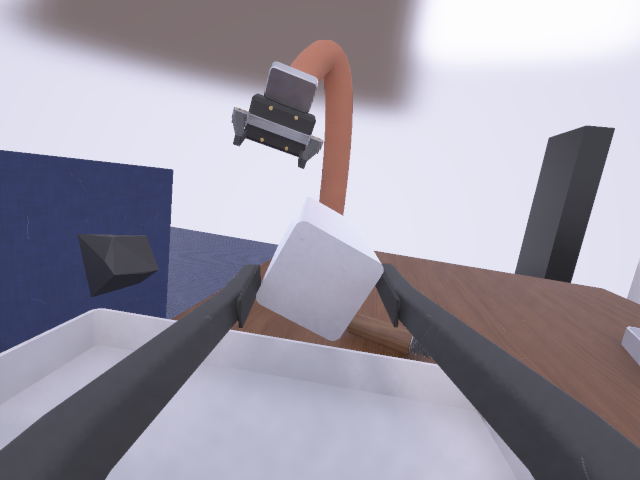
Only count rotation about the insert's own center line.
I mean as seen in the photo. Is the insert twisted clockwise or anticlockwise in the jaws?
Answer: Clockwise
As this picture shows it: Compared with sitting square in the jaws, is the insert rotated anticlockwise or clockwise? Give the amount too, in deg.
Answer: Clockwise, 30 degrees
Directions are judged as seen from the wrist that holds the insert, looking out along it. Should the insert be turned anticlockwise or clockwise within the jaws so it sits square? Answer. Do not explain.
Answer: Anticlockwise
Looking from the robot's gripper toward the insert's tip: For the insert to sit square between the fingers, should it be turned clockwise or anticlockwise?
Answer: Anticlockwise
